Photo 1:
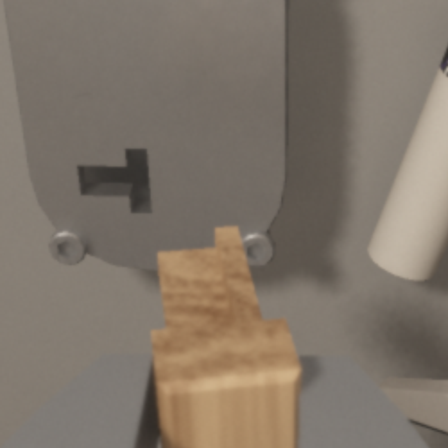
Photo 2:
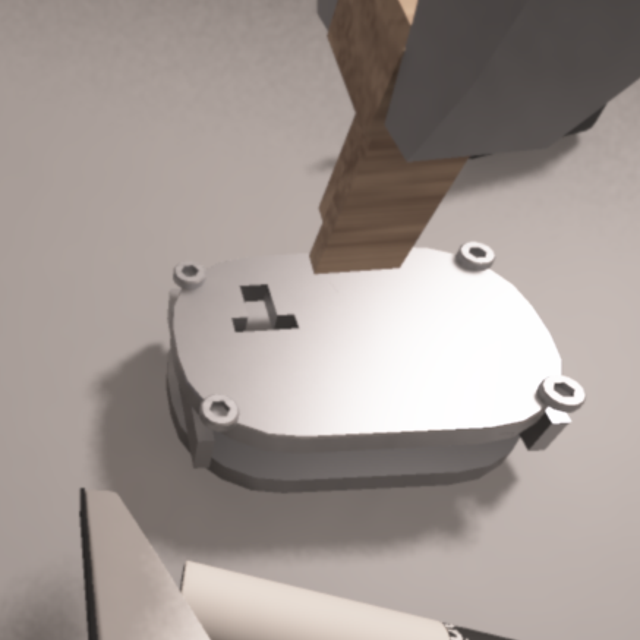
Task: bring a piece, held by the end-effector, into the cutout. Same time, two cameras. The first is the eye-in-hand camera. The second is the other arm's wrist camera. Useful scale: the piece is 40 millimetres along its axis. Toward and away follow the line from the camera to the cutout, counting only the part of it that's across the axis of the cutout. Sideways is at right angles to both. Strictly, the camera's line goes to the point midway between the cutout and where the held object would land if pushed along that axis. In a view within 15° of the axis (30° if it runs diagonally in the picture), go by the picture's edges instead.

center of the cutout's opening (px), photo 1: (114, 181)
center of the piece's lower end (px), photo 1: (198, 264)
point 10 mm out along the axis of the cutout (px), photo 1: (105, 207)
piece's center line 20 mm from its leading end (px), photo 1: (213, 340)
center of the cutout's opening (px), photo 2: (260, 307)
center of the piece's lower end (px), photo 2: (346, 238)
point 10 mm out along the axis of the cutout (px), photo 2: (268, 271)
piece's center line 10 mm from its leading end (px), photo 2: (368, 191)
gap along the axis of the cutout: 34.1 mm
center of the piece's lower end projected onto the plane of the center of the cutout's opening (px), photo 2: (299, 377)
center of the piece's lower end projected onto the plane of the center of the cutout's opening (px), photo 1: (214, 165)
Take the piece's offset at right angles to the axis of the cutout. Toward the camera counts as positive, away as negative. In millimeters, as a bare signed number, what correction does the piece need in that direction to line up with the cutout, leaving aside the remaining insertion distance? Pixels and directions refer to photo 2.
-14.8
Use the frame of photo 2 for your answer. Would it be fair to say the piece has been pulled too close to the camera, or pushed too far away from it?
pulled
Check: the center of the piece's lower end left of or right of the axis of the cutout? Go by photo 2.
right
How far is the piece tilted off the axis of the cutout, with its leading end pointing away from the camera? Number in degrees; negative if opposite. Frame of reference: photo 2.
+10
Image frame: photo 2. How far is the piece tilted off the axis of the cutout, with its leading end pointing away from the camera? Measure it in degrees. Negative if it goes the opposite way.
+10
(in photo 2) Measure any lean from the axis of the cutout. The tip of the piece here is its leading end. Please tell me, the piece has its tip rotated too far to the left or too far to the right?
Too far to the left.
